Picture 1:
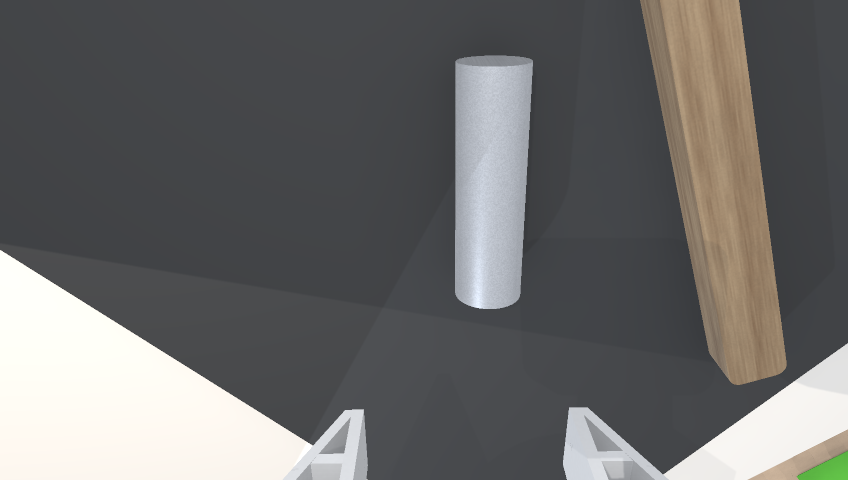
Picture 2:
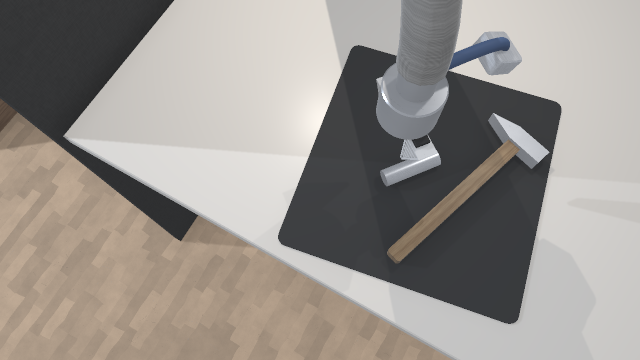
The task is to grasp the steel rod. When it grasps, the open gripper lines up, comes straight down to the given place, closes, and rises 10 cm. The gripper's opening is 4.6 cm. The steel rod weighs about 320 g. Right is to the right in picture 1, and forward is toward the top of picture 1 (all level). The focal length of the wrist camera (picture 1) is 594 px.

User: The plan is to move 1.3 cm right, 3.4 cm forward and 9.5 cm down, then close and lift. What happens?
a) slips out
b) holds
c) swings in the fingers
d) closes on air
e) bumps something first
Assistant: b

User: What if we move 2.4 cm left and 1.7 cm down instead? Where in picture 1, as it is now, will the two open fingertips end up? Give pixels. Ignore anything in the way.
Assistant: [278, 390] and [457, 388]

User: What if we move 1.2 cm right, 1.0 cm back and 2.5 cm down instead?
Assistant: [420, 399] and [587, 398]

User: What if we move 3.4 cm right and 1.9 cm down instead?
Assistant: [501, 385] and [679, 383]
